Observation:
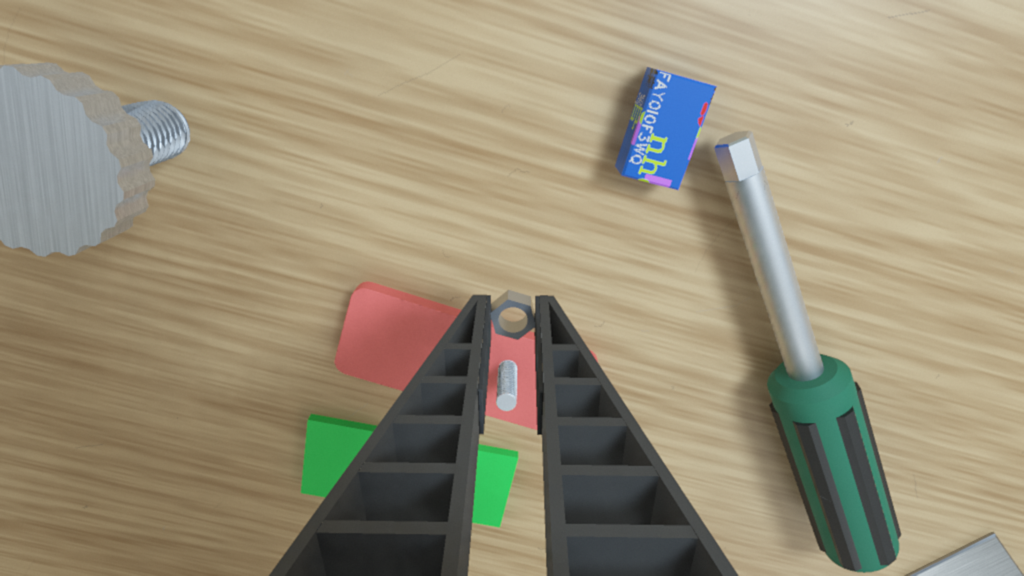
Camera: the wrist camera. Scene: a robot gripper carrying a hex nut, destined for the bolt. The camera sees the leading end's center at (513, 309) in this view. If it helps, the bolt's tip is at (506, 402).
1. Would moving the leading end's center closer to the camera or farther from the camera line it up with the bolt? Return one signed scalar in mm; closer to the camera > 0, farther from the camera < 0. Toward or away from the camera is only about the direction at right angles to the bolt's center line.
-35.8
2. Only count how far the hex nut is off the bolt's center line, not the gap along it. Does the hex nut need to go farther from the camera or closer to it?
Farther from the camera, by 35.8 mm.
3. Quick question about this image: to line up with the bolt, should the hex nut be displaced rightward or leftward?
It should be displaced leftward.
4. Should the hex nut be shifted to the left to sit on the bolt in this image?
Yes
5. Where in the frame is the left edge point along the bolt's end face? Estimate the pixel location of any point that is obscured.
(496, 402)
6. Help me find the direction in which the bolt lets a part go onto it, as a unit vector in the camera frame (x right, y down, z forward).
[0.01, -0.39, 0.92]
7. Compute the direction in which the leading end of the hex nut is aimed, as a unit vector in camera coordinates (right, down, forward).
[0.02, -0.45, 0.89]
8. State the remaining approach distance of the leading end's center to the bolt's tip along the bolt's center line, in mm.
14.4 mm
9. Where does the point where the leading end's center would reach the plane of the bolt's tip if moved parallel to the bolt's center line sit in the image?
(514, 285)
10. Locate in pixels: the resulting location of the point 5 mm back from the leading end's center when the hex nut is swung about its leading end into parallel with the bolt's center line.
(513, 318)
